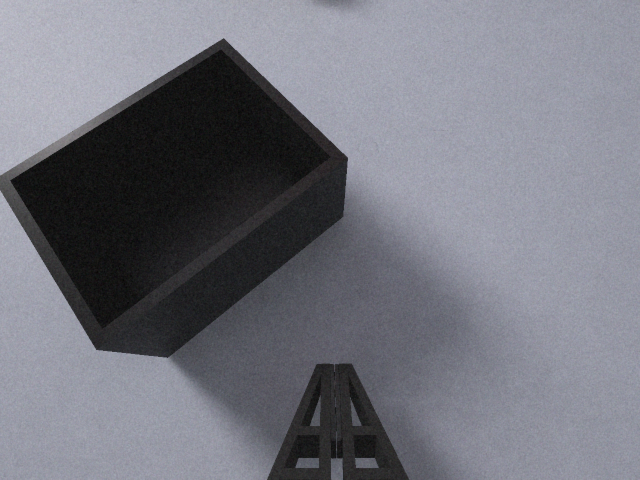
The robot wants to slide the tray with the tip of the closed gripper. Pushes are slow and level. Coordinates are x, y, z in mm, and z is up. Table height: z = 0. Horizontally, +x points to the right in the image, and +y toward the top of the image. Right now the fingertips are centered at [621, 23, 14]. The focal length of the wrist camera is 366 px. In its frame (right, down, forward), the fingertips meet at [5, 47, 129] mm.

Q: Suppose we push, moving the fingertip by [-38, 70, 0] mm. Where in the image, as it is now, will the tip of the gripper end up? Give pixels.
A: [242, 196]

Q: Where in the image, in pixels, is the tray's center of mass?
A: [199, 206]

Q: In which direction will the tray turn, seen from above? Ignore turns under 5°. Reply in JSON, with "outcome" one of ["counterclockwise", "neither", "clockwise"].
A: {"outcome": "counterclockwise"}
